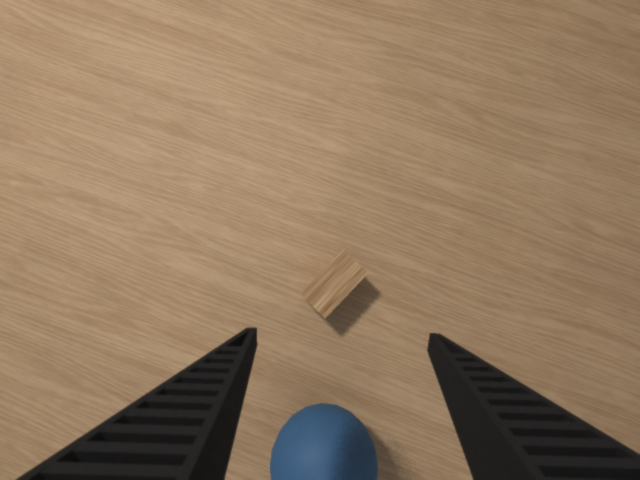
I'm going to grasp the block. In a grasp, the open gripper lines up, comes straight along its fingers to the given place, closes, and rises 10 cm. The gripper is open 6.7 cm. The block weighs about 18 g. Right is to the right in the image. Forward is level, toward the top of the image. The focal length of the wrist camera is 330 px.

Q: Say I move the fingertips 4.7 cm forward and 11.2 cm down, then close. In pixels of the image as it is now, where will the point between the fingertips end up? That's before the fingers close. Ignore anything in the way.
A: (330, 260)

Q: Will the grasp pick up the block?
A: No.

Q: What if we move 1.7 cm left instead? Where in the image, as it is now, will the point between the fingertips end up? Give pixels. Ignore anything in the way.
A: (299, 339)

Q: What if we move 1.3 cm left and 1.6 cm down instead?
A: (309, 335)

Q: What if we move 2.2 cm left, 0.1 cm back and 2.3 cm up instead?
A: (279, 348)

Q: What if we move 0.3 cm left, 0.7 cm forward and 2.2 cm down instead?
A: (332, 318)

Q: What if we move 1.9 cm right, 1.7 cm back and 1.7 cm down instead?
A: (383, 377)

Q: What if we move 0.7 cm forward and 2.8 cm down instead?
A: (338, 318)

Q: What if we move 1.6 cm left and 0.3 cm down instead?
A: (300, 338)

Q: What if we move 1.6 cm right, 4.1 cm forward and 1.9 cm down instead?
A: (371, 243)
